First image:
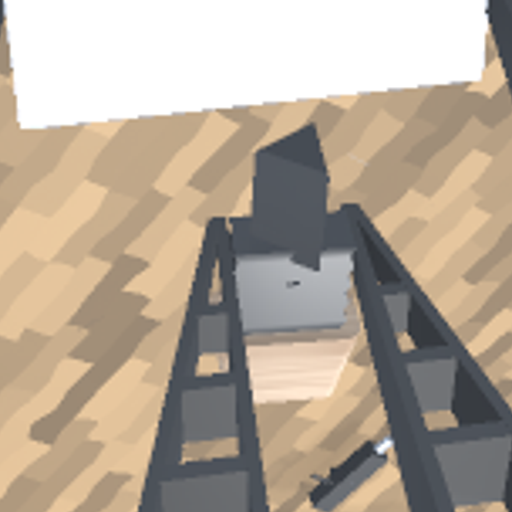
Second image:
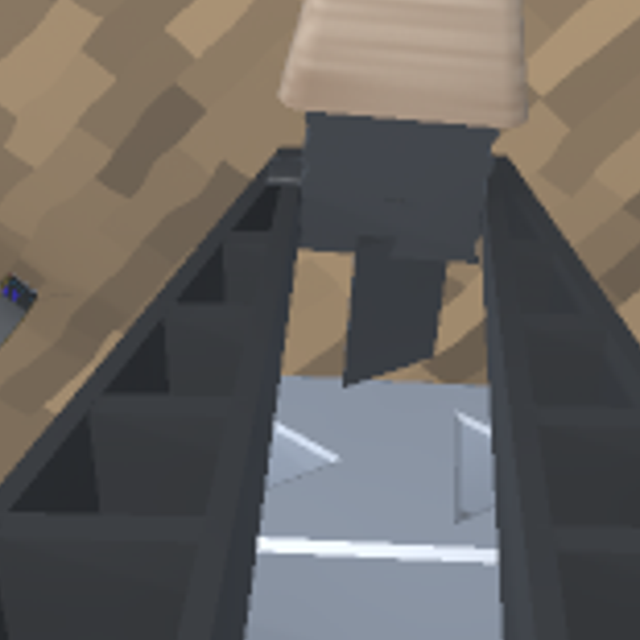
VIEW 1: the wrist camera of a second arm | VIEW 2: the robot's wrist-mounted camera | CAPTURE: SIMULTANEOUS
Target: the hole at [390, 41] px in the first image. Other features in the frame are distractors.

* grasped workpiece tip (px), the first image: [300, 147]
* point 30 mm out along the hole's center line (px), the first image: [384, 170]
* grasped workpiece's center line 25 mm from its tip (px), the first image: [290, 242]
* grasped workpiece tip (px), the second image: [374, 354]
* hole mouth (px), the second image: [263, 455]
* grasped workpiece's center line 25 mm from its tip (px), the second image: [390, 218]
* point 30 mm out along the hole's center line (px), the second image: [257, 315]
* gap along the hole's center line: 22.7 mm
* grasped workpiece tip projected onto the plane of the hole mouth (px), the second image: [371, 456]
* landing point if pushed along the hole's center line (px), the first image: [300, 48]
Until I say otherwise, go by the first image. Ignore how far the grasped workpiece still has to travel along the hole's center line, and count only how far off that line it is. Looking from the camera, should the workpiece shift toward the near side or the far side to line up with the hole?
Far side
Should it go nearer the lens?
No
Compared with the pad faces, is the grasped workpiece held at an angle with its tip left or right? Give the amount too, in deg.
3 deg right
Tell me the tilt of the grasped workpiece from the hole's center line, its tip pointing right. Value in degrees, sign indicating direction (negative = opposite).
4
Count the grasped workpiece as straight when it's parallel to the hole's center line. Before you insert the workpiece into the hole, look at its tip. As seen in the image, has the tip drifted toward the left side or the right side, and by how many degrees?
The right side, 4 degrees
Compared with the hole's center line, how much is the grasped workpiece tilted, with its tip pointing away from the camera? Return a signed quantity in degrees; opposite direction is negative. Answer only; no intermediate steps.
-2
